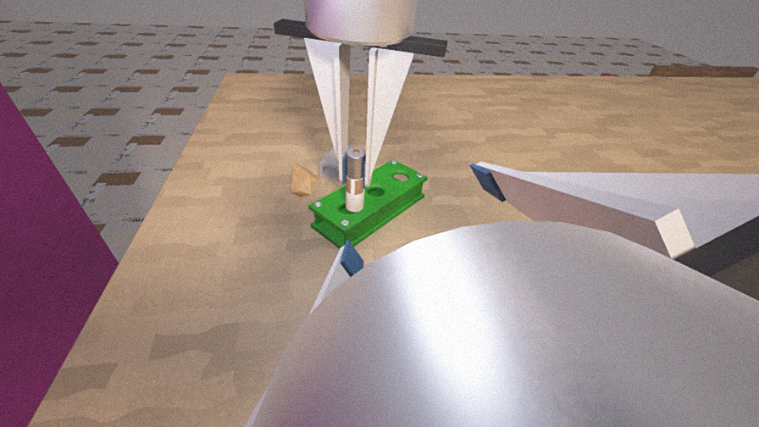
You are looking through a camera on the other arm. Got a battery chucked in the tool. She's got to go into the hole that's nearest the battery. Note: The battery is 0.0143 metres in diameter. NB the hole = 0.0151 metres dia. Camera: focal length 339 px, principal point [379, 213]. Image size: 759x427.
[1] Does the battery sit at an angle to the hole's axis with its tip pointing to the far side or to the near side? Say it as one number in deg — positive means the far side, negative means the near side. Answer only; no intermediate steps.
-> 1
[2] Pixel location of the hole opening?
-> [347, 206]
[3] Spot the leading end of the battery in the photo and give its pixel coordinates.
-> [354, 206]
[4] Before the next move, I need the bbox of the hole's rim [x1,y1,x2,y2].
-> [338, 201, 357, 212]
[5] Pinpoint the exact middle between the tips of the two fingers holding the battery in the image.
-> [355, 182]
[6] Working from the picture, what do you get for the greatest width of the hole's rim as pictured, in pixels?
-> 19 px
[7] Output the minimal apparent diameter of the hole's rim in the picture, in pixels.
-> 12 px
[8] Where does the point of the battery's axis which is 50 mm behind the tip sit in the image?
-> [356, 152]
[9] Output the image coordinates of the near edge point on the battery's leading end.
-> [354, 212]
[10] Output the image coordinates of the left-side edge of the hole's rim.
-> [338, 206]
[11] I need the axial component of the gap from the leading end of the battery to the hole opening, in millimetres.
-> 2.0 mm
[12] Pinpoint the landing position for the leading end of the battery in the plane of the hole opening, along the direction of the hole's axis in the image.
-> [354, 208]
